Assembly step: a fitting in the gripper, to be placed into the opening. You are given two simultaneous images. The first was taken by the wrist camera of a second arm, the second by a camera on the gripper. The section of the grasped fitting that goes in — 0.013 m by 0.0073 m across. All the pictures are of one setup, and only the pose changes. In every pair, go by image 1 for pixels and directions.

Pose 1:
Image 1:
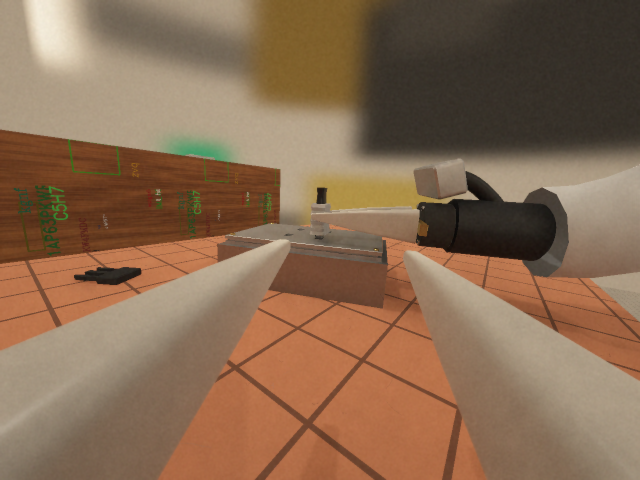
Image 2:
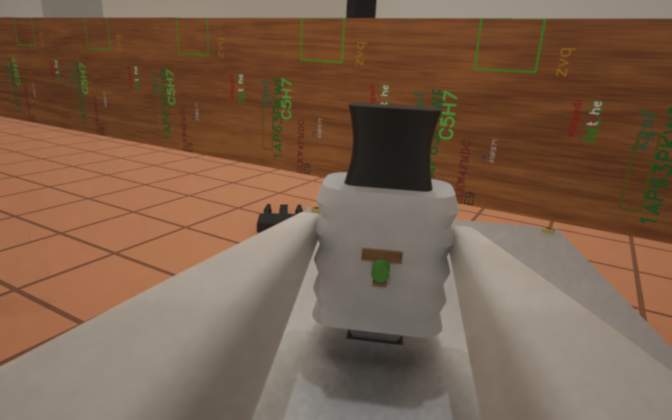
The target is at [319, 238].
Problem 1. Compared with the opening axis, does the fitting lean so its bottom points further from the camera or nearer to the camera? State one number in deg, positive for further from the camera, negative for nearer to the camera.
0
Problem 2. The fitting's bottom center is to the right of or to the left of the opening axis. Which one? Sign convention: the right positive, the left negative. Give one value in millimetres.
0.0
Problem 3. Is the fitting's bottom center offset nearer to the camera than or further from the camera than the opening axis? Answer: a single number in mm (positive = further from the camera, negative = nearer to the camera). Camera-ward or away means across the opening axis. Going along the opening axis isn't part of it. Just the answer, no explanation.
0.0
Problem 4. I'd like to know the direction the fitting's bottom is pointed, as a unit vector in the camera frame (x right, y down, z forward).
[-0.05, 0.98, 0.20]

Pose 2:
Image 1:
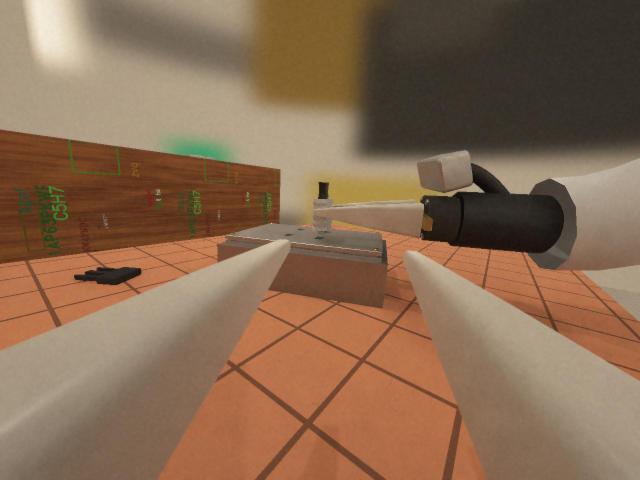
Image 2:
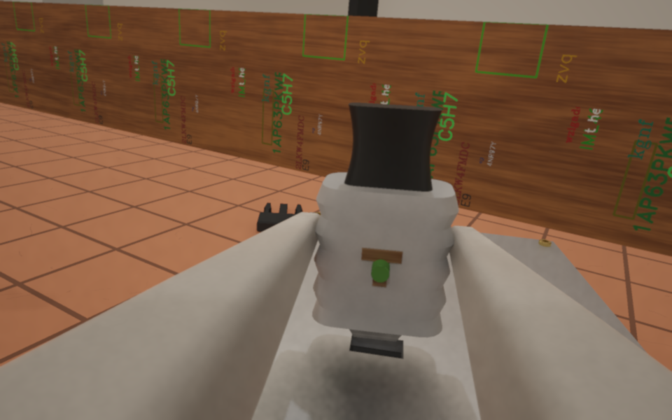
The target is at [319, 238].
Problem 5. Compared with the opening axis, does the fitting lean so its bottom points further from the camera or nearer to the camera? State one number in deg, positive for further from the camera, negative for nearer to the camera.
2
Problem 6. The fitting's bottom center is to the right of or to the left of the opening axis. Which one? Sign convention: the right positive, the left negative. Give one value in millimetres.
2.5
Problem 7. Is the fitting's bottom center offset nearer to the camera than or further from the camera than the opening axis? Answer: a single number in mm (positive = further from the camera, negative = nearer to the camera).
-1.5
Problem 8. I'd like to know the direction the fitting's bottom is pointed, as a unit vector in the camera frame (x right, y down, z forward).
[-0.04, 0.97, 0.23]

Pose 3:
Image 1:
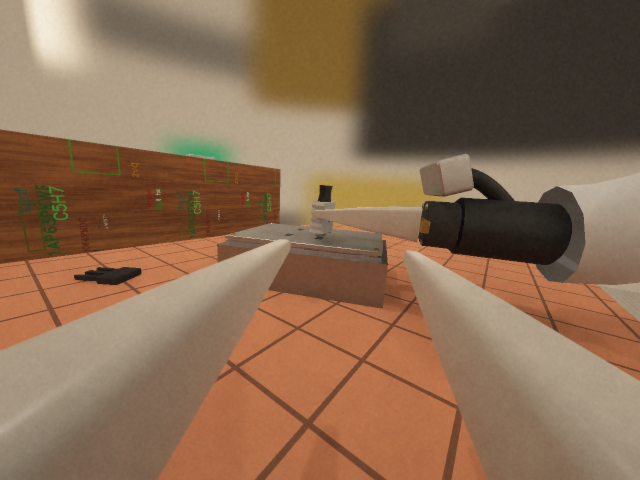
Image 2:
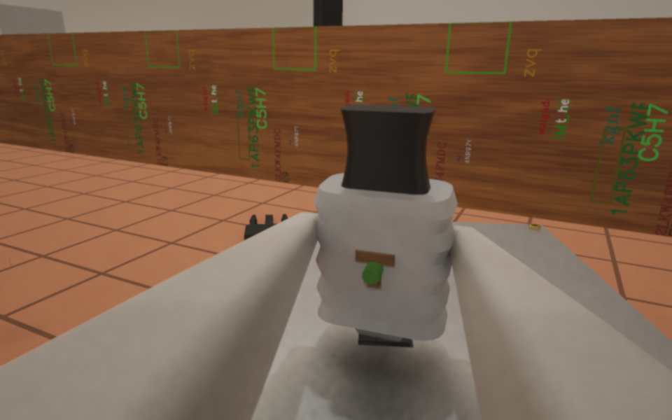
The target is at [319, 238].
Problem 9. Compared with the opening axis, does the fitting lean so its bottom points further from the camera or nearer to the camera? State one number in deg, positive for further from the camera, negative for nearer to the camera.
2
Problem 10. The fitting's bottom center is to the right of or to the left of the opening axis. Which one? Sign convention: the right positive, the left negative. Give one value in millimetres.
1.0
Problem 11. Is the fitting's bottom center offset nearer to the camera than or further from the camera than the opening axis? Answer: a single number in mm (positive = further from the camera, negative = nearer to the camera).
-1.3
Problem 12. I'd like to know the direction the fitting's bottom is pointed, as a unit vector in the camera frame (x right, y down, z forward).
[-0.11, 0.97, 0.24]

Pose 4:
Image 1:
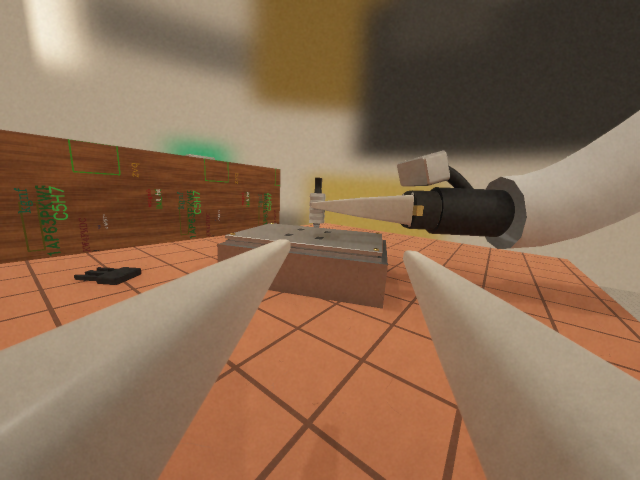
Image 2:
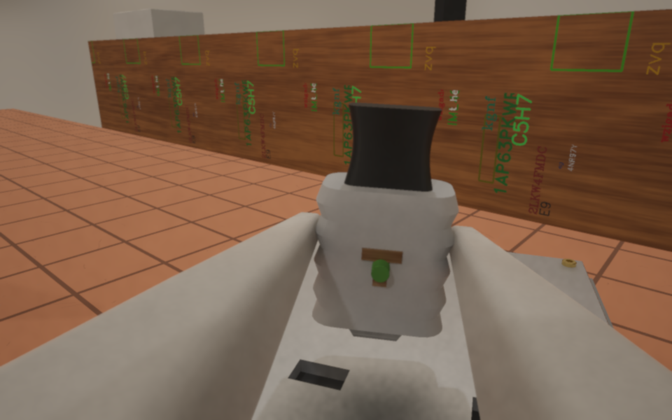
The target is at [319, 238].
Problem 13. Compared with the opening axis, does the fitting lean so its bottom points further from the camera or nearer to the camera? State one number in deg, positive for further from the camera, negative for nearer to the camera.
-3
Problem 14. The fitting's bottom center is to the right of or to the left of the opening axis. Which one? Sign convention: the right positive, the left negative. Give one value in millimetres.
-3.9
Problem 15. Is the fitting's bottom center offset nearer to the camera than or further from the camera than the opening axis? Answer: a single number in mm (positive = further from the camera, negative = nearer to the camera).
13.4
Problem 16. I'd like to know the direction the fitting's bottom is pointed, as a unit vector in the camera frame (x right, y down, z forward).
[-0.05, 0.99, 0.16]

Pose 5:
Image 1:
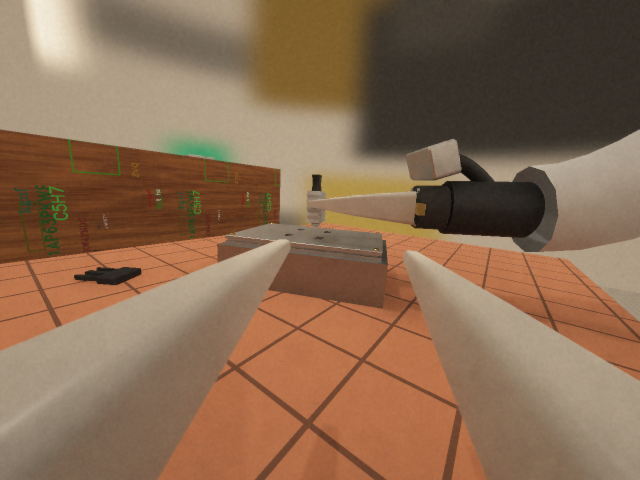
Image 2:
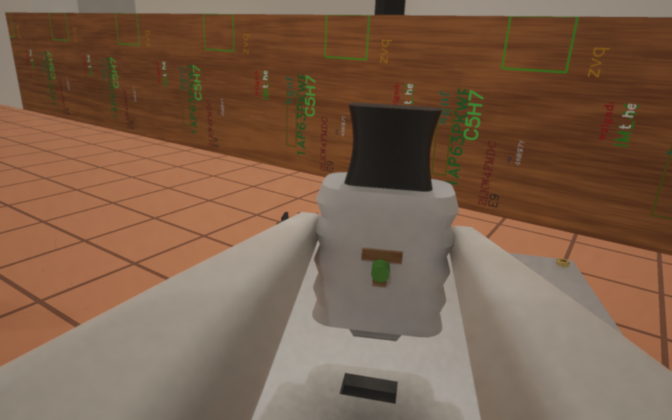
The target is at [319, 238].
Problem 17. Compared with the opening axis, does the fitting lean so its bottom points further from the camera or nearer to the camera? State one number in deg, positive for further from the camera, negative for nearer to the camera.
0
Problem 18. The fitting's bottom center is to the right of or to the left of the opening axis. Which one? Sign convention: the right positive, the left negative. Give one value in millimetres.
-4.5
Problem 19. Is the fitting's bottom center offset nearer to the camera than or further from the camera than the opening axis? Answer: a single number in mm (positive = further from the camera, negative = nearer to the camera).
1.1
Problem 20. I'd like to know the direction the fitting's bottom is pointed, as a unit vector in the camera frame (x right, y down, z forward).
[-0.03, 0.98, 0.20]

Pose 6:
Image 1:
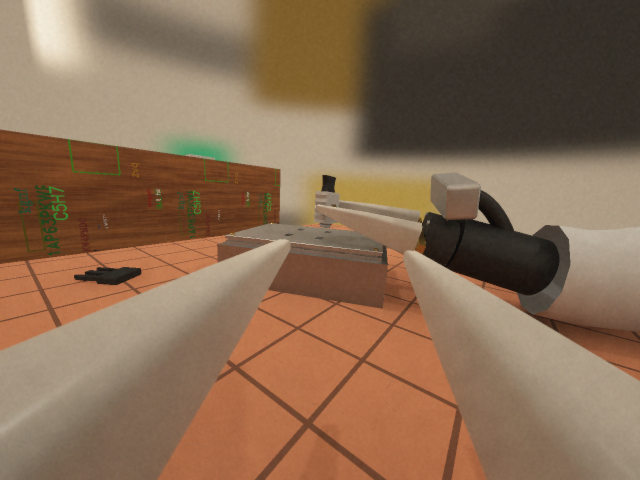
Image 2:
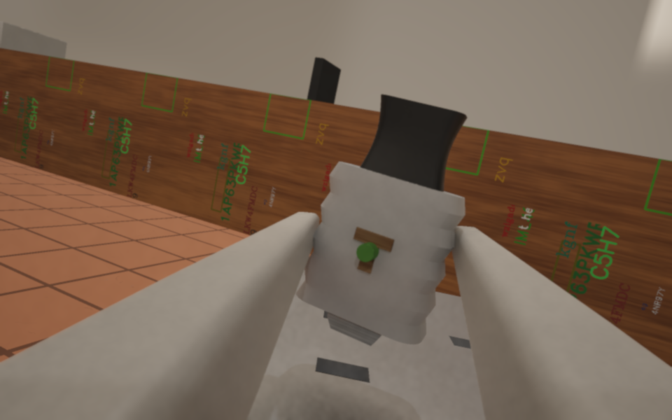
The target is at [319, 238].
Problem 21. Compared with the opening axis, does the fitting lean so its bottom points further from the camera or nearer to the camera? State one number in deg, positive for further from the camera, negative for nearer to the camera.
-4
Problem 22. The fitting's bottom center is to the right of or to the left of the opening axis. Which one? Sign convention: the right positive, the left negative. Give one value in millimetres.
5.8
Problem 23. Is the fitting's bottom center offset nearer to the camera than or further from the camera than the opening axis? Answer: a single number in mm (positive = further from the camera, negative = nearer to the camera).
-1.1
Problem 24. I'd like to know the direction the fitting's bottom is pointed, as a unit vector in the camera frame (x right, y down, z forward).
[-0.07, 0.99, 0.13]
